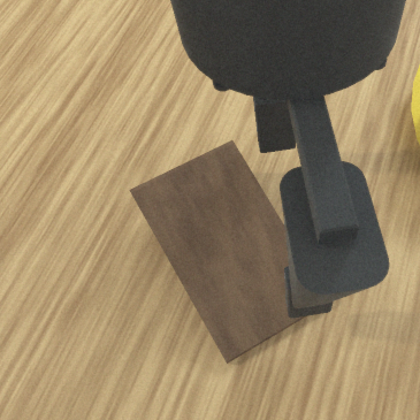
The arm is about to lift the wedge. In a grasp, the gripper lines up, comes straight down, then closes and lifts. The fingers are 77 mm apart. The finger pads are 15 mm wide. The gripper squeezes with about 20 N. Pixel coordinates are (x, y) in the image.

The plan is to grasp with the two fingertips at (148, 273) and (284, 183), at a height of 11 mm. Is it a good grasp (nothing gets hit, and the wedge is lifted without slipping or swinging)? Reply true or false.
true
